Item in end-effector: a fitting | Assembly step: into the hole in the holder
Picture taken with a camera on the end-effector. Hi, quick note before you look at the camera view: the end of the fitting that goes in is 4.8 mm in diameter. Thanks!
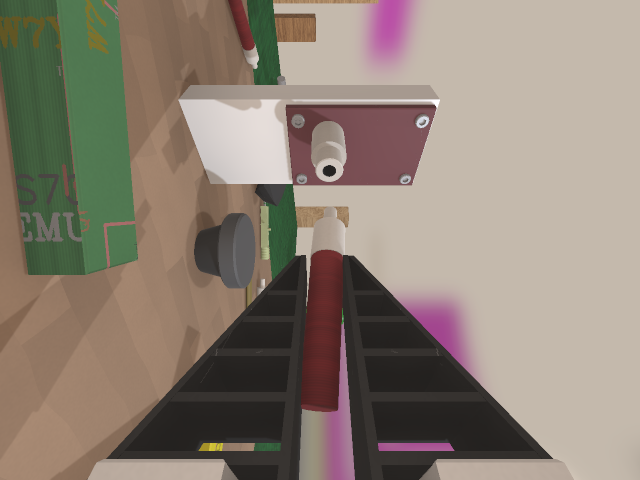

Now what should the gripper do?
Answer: Swing the fitting's back end 3.9° right, pivoting on its tip. Shift the fitting 2.7 mm towards the camera. Then guide it straight in.
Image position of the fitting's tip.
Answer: (330, 211)
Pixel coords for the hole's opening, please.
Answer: (329, 171)
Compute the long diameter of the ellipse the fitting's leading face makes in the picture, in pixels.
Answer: 13 px
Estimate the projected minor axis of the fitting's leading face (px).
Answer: 9 px
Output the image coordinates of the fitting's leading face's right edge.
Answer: (336, 211)
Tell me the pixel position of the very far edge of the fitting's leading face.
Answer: (330, 215)
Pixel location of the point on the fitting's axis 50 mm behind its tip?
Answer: (322, 344)
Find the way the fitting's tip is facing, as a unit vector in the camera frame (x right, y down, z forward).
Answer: [0.07, -0.76, 0.65]
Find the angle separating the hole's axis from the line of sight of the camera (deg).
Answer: 34.9°
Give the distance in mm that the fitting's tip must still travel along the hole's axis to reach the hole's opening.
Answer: 21.7 mm
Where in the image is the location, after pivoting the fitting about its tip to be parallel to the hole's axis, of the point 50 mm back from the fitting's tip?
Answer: (335, 345)
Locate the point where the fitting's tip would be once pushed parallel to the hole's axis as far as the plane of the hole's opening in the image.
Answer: (329, 176)
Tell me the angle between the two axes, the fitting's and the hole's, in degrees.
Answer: 3.9°
